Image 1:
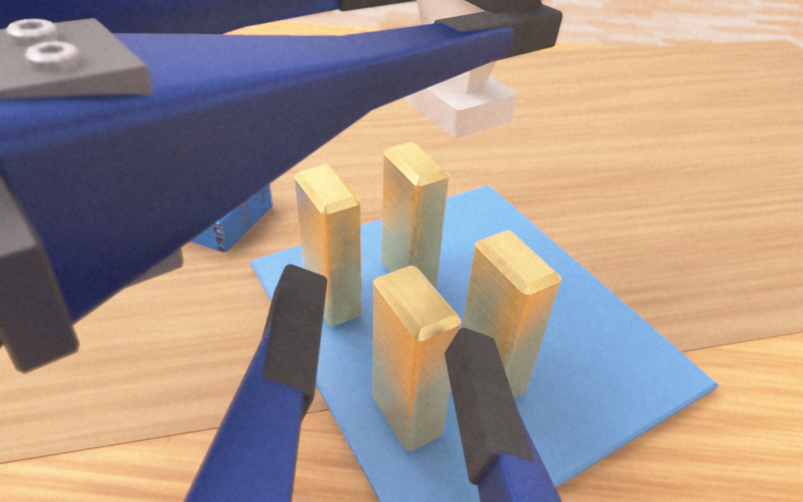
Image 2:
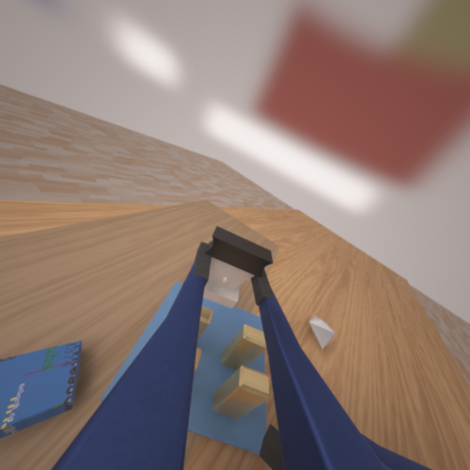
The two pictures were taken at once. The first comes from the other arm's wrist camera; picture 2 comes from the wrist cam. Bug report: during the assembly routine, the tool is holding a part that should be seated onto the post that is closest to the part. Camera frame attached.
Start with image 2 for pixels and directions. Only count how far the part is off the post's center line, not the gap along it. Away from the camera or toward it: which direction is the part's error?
Away from the camera.

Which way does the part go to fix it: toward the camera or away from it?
Toward the camera, 9 mm.

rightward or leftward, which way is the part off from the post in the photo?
rightward

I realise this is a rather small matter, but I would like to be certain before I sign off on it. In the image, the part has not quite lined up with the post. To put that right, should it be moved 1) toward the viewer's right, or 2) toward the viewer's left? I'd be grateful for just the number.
2

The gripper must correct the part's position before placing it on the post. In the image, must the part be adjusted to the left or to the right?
To the left

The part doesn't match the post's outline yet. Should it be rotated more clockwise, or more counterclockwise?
It should be rotated more clockwise.

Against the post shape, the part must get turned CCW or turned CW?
CW

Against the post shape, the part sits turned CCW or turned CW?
CCW

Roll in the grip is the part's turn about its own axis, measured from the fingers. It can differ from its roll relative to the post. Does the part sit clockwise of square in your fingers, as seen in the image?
Yes

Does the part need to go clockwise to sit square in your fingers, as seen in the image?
No

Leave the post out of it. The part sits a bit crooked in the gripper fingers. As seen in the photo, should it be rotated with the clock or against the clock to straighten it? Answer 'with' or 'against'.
against
